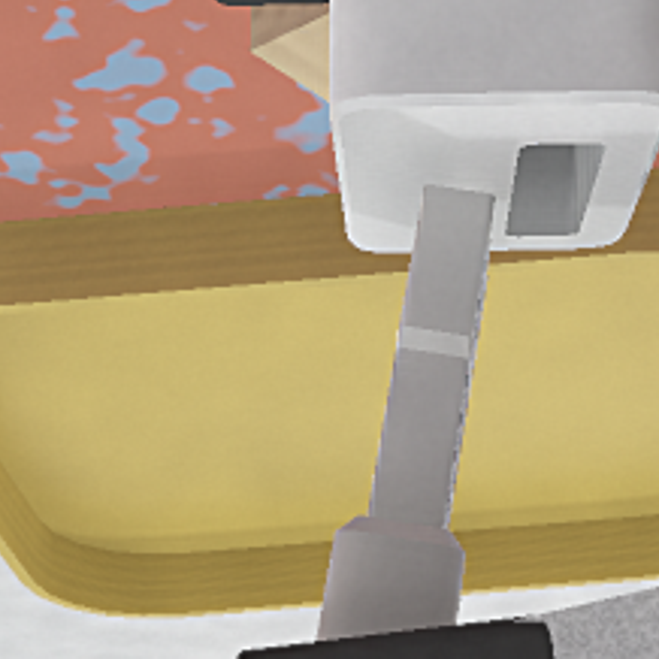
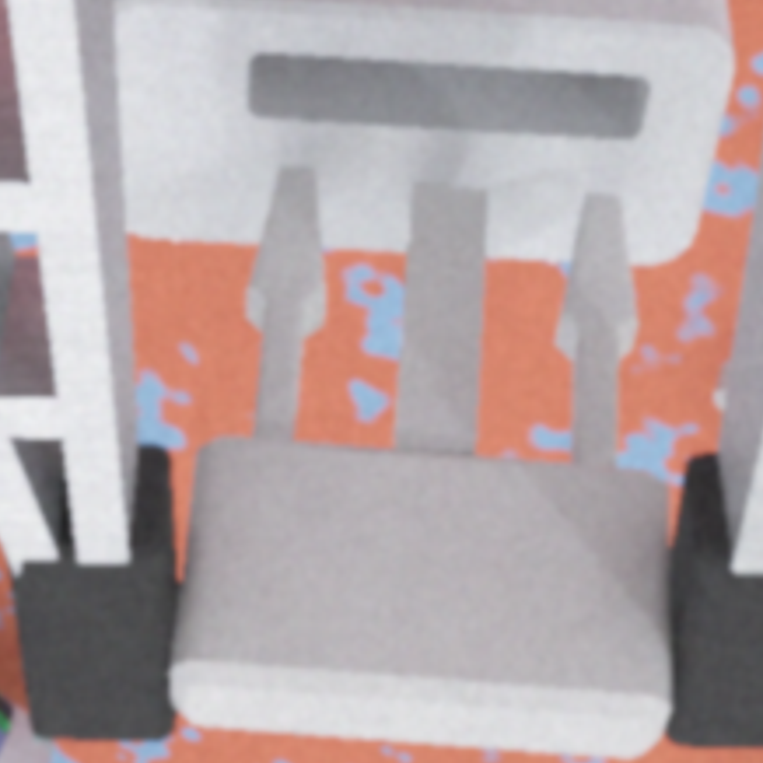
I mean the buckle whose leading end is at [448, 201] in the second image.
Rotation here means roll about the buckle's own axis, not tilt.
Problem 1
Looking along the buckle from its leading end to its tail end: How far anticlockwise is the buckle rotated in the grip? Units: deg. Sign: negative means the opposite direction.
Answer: 2
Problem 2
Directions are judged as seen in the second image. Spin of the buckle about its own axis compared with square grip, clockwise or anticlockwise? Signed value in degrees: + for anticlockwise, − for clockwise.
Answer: -2
